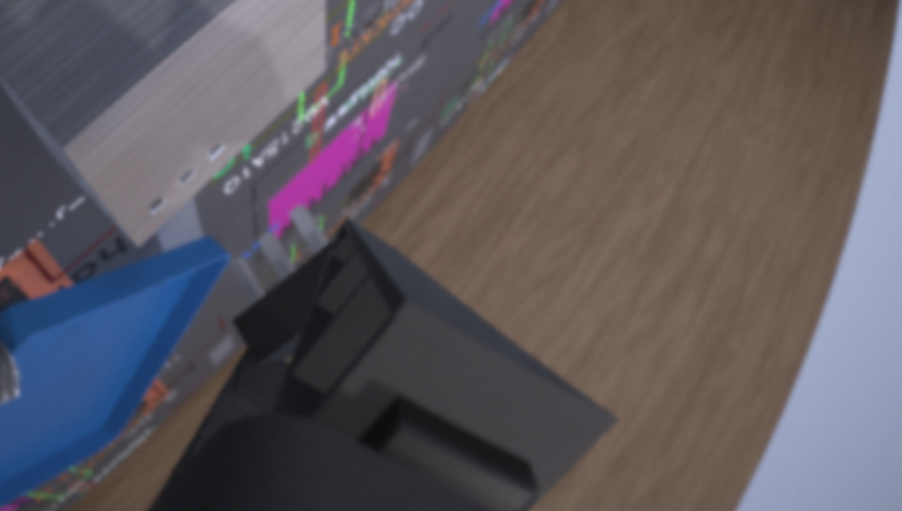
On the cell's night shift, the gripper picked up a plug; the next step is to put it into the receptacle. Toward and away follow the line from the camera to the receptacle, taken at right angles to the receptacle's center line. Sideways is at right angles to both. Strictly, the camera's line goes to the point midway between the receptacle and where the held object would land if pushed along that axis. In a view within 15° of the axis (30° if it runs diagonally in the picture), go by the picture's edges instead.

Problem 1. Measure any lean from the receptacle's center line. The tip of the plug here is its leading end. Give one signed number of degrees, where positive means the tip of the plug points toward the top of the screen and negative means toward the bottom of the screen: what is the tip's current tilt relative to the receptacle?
17
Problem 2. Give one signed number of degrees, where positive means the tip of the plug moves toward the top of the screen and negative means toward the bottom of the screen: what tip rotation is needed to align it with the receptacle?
-17
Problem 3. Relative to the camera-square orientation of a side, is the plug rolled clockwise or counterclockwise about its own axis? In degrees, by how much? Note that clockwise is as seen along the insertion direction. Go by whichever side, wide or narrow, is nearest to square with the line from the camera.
counterclockwise, 27°
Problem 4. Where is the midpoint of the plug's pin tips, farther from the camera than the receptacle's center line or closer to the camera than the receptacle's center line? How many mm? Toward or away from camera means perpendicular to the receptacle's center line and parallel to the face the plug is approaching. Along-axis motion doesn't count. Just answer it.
closer, 5.9 mm
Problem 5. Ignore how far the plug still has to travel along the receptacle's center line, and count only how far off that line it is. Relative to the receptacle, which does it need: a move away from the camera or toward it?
away
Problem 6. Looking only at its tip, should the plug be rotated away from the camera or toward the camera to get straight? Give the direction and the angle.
Toward the camera, 7°
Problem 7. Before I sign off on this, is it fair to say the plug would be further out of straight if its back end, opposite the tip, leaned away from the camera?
No
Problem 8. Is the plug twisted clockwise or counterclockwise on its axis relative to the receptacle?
counterclockwise
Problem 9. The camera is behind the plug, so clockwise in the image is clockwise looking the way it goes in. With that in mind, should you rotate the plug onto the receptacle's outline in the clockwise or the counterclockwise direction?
Rotate it in the clockwise direction.
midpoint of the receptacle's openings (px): (187, 177)
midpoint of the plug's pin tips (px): (265, 236)
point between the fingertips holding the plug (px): (317, 304)
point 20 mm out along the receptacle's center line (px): (236, 221)
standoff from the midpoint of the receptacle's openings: 30.8 mm
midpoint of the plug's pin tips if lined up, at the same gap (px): (264, 246)
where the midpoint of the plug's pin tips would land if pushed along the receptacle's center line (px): (187, 165)
